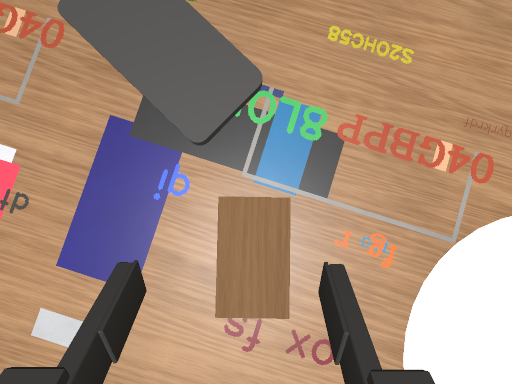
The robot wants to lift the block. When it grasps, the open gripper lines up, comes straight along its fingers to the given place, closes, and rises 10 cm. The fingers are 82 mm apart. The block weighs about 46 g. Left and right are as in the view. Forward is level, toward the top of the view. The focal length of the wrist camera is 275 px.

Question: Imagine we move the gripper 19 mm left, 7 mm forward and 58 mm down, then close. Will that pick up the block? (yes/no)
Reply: no
